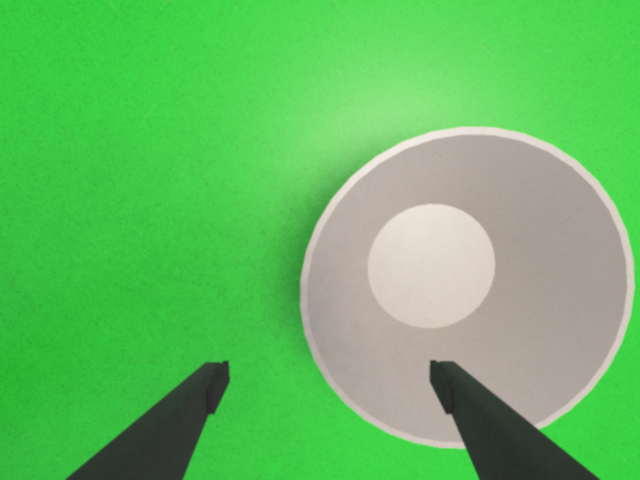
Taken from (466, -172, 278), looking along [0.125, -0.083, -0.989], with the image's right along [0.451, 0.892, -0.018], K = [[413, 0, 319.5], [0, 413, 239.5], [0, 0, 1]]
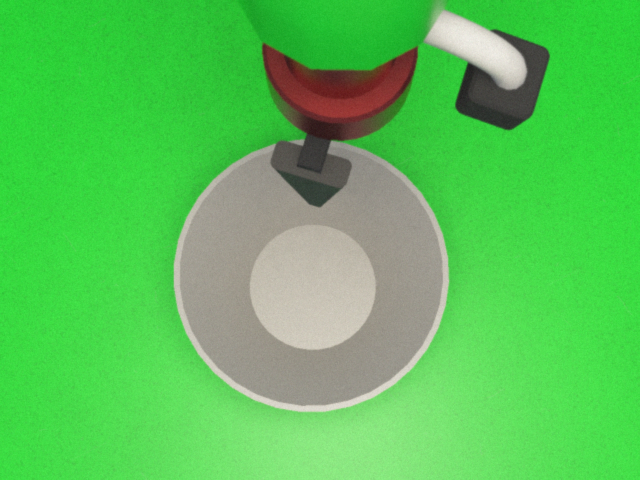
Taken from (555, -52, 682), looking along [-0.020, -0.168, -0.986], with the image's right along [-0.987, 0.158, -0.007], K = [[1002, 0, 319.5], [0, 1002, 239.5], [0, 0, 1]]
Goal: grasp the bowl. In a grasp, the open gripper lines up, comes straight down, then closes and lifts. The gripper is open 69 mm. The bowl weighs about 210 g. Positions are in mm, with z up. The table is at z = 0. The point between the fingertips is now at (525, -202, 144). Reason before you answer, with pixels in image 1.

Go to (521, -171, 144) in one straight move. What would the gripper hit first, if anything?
Path of the gripper's tip: (329, 370) to (403, 322)
Height above the table: 144 mm to 144 mm
Nothing is in the way.
Answer: Nothing
